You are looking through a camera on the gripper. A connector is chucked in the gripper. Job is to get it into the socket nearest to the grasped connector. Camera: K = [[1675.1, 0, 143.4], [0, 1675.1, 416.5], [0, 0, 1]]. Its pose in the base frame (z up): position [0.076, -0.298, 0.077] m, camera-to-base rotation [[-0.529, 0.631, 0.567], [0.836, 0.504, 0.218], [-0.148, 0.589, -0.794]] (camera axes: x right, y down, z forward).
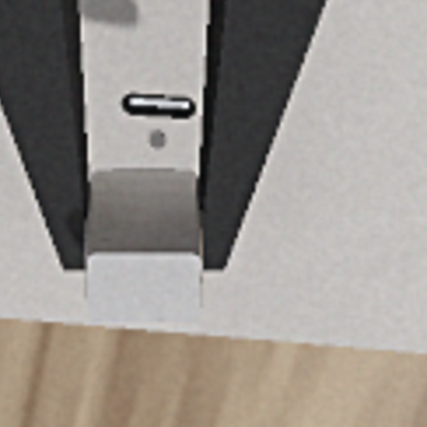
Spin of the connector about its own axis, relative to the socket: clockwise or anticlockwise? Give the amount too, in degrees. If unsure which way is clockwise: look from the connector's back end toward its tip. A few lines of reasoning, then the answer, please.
Across its tip, its midline runs from [104, 178] to [183, 178]
Matched to the socket, that would run from [104, 178] to [183, 179]
So it's rolled about 1° anticlockwise
Final answer: 1 degree anticlockwise

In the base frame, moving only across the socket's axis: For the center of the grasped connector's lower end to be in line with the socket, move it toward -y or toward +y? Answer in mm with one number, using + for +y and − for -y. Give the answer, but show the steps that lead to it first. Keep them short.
Move to the right ≈ -0.8 mm, along [-0.29, 0.96, 0.00]
Move further from the camera ≈ -0.5 mm, along [0.96, 0.29, 0.00]
y: -0.8 × 0.96 + -0.5 × 0.29 = -0.9 mm
Final answer: -0.9

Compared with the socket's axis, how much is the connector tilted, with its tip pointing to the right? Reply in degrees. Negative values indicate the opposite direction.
-5

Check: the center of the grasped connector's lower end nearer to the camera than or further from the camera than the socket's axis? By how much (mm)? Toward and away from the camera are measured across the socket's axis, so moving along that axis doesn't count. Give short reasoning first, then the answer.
Tip at [143, 178], socket at [158, 106]
Gap along the axis ≈ 15.7 mm
Pushed straight in, it lands at [164, 112]
Its miss has a component of 3.8 px further from the camera
Scale that way ≈ 8.07 px/mm
Offset = 3.8 / 8.07 = 0.5 mm
Final answer: 0.5 mm further

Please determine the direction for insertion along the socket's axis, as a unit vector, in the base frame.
[0.00, 0.00, -1.00]

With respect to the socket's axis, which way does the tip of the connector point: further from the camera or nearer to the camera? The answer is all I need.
Further

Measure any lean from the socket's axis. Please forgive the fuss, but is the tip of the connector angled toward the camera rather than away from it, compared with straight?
No

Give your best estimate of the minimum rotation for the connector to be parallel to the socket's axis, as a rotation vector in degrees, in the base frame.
[1, 14, 0]
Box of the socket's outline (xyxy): [121, 93, 195, 119]
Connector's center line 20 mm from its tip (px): [143, 244]
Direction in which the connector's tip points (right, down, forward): [0.00, -0.44, 0.90]
